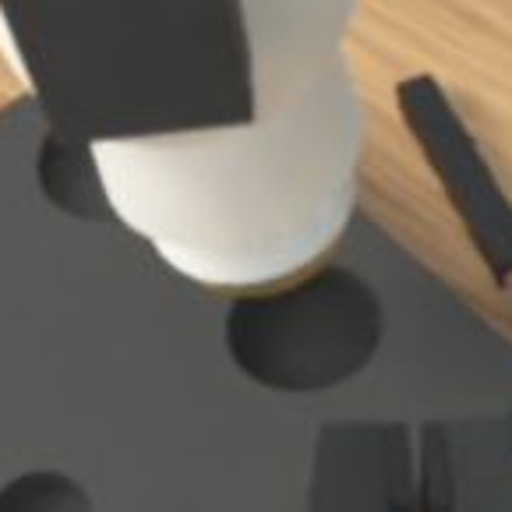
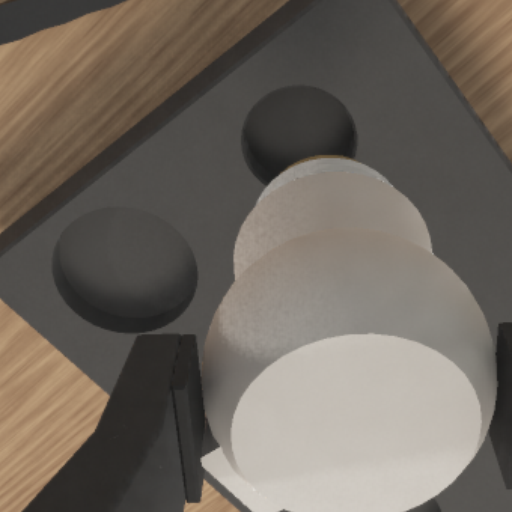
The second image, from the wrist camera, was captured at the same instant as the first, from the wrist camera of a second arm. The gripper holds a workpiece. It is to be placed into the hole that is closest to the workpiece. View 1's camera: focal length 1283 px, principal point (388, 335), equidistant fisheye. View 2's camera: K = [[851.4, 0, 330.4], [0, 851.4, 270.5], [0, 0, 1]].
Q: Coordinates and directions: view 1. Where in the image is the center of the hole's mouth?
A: (304, 323)
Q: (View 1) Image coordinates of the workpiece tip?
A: (261, 227)
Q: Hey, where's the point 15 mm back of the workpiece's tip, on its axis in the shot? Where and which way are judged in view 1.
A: (241, 171)
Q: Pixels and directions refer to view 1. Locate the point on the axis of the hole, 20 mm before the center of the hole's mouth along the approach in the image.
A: (291, 260)
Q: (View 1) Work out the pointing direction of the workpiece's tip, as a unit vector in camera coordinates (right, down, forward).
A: [0.13, 0.52, 0.84]
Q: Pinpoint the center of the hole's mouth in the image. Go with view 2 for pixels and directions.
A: (299, 142)
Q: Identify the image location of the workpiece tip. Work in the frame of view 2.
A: (326, 210)
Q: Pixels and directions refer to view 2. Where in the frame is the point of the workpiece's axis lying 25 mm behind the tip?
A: (334, 267)
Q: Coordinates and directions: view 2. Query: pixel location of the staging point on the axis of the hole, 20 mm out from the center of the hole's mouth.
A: (300, 170)
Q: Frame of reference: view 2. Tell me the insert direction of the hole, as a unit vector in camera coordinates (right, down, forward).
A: [-0.04, -0.48, 0.88]
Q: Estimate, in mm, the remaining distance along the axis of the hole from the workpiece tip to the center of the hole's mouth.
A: 37.1 mm
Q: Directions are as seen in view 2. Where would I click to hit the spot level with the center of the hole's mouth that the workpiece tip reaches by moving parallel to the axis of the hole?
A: (321, 152)
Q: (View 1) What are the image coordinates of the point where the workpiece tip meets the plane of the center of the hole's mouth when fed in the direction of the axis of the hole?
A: (289, 349)
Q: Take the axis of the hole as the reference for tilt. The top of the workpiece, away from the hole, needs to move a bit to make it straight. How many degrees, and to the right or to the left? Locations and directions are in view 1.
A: 4° to the right
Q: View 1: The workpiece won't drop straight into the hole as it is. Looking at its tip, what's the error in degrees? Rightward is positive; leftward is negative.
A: +4°
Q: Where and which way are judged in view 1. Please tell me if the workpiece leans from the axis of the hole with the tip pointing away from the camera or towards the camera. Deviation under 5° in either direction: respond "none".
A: none
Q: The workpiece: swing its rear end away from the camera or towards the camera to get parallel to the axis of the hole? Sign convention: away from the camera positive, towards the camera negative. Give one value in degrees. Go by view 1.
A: 1
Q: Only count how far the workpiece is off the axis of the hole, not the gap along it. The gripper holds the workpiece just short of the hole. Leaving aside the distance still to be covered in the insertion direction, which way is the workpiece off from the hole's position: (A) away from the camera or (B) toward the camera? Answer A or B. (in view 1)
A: B
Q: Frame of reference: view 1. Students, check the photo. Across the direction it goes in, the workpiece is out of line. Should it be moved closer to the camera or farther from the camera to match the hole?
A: Farther
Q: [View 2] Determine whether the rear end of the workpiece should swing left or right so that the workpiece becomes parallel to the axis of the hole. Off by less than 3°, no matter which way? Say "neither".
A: neither
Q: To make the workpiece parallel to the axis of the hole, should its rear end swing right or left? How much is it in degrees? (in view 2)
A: 1° left
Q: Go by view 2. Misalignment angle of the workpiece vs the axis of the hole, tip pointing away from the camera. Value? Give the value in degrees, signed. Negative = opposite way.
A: -4
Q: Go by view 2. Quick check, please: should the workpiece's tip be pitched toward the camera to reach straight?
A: No
